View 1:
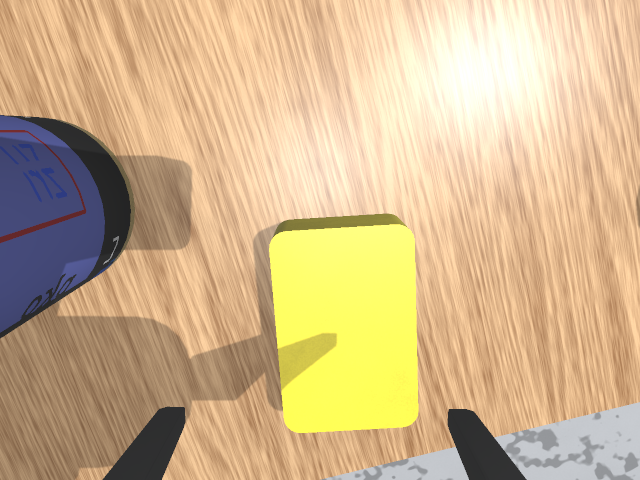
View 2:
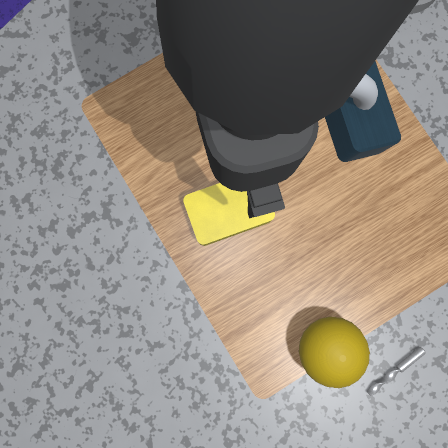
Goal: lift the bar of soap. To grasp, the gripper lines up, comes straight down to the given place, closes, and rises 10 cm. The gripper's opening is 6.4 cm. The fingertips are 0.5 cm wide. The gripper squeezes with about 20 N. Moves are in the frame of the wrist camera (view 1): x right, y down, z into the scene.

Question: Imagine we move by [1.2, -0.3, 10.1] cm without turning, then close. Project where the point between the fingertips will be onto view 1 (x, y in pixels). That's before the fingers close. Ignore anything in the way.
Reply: [345, 329]

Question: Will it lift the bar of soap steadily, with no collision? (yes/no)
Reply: yes
